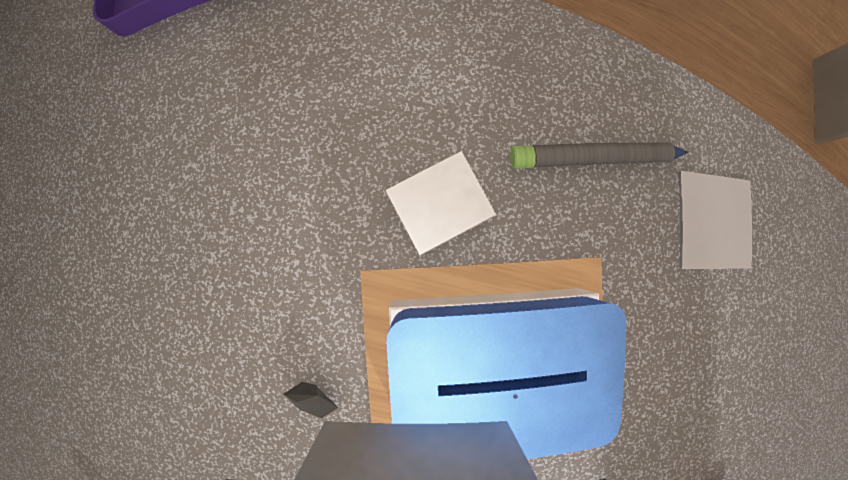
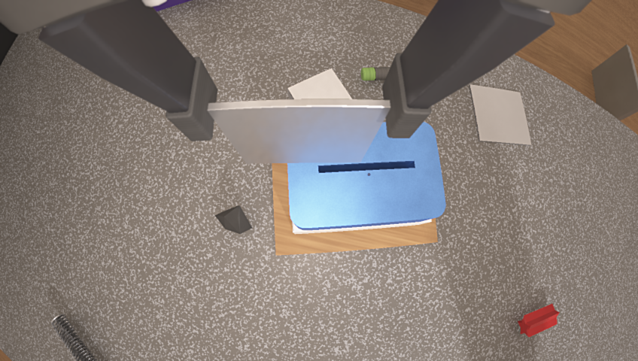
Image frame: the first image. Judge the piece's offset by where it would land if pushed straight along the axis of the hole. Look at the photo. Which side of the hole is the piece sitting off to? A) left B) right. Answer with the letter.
A

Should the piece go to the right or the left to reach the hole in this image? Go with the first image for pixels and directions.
The right

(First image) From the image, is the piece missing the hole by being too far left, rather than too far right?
Yes

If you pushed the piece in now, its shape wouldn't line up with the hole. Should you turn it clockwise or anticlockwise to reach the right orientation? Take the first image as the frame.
Turn it anticlockwise.
